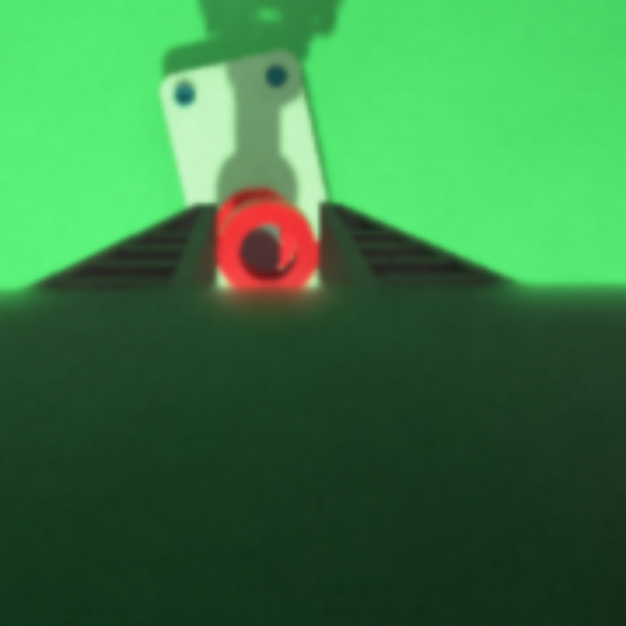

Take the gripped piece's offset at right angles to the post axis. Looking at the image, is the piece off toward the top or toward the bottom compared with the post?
It's off toward the top of the image.

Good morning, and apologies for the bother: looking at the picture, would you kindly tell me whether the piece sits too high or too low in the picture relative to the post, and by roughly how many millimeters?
Too high, by 2.5 mm

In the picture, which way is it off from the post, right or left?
right
